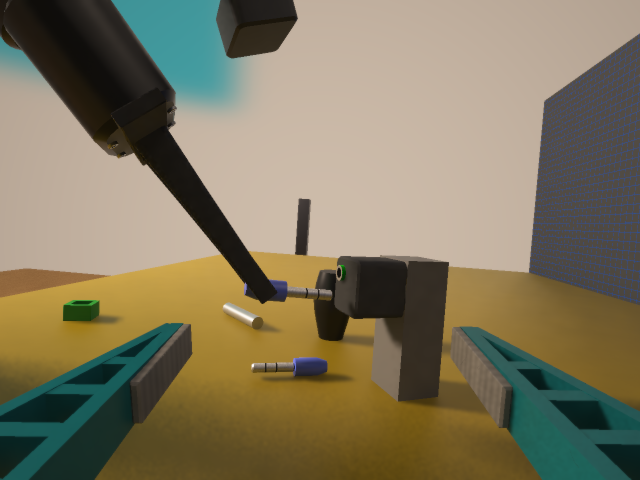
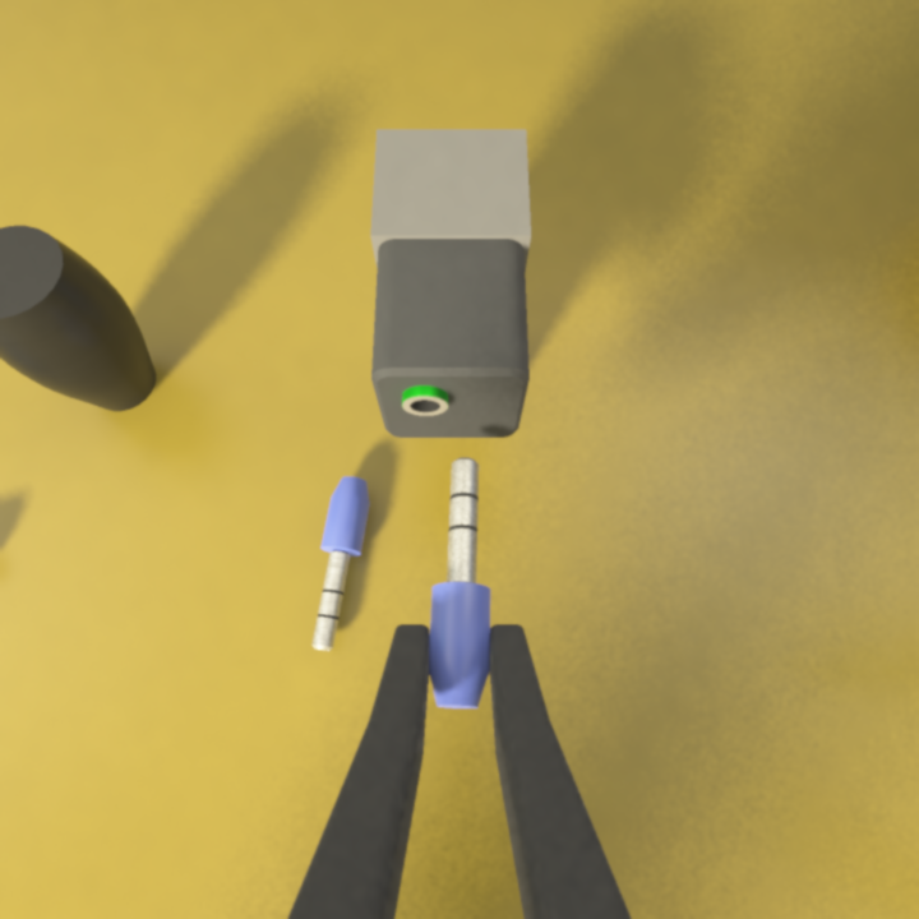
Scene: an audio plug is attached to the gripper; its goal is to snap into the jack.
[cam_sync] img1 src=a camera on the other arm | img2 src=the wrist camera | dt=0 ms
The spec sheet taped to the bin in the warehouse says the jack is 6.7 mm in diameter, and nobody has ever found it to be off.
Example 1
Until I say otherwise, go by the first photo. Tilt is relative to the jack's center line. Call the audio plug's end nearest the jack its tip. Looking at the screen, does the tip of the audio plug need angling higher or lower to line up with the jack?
Higher
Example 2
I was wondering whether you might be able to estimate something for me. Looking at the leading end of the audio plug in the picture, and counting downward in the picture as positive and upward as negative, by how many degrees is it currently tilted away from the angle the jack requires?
+5°
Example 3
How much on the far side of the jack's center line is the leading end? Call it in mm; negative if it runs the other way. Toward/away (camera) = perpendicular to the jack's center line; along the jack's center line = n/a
-6.6
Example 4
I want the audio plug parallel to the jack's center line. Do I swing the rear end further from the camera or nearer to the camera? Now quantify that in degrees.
nearer, 1°
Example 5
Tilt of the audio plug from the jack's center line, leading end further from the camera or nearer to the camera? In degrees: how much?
nearer, 1°
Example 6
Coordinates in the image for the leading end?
[331, 295]
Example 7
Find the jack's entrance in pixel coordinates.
[339, 272]
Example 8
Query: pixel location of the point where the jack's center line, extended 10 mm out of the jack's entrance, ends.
[324, 272]
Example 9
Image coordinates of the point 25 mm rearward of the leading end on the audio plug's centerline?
[292, 292]
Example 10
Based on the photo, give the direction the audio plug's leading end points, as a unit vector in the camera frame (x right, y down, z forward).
[0.94, 0.13, 0.33]
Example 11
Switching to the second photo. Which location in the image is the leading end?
[465, 461]
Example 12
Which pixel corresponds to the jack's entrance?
[425, 406]
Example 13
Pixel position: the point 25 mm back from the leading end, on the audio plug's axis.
[462, 566]
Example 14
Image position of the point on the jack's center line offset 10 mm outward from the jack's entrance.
[424, 448]
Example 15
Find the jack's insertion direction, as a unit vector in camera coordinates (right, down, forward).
[0.00, -0.94, 0.35]
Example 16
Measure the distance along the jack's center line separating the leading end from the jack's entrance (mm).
8.1 mm
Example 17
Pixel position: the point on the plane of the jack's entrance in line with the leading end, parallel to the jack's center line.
[465, 429]
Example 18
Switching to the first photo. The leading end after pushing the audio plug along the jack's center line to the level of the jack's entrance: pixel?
[343, 295]
